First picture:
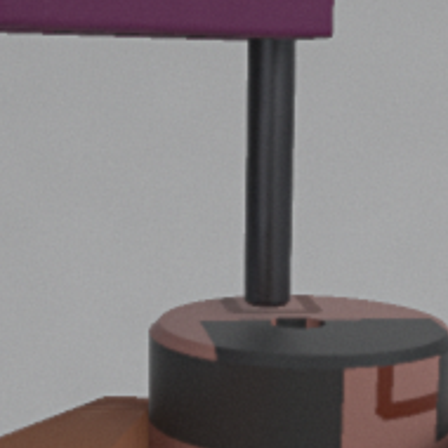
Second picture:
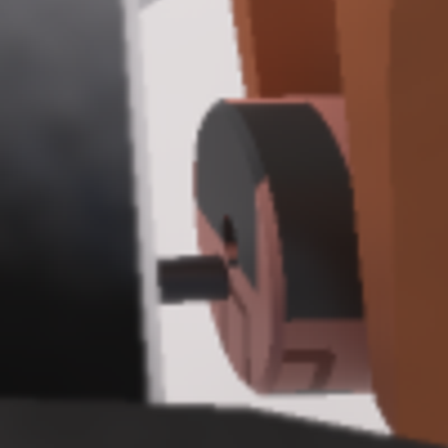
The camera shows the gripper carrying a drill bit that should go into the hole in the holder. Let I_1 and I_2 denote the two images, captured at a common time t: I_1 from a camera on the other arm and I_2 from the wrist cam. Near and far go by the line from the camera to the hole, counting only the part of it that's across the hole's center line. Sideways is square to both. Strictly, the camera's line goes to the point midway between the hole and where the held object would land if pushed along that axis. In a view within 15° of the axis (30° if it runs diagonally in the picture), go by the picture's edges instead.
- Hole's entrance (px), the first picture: x=297, y=322
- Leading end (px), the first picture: x=267, y=304
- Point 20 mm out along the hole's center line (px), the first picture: x=304, y=99
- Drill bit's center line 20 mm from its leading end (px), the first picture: x=271, y=83
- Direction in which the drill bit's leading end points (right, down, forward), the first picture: [-0.03, 0.98, 0.20]
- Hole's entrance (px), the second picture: x=229, y=242
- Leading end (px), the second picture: x=225, y=276
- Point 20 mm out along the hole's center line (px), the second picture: x=34, y=247
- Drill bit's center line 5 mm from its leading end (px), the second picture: x=175, y=280
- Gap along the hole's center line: 1.2 mm
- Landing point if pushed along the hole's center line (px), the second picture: x=237, y=276
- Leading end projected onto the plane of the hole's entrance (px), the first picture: x=266, y=317
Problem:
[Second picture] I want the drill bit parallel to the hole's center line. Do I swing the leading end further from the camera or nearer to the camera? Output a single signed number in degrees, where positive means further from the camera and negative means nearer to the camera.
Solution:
+1
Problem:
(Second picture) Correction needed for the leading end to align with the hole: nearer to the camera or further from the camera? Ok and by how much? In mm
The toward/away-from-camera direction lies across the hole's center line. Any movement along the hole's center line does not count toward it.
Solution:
Further, 1.2 mm
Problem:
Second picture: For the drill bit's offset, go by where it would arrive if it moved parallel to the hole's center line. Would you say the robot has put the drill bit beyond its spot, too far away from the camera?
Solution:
No
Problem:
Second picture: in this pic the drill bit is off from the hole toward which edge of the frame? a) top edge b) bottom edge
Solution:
b
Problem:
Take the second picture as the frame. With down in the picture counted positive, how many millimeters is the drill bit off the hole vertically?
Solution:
3.2 mm
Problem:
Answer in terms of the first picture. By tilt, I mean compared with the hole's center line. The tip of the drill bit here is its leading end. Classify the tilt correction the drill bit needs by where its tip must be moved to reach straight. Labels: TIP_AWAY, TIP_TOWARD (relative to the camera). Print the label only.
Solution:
TIP_AWAY
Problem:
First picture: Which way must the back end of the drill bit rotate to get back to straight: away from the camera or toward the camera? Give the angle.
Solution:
Toward the camera, 2°
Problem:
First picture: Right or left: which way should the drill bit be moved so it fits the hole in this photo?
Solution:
right
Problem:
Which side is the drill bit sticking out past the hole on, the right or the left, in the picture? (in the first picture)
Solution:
left
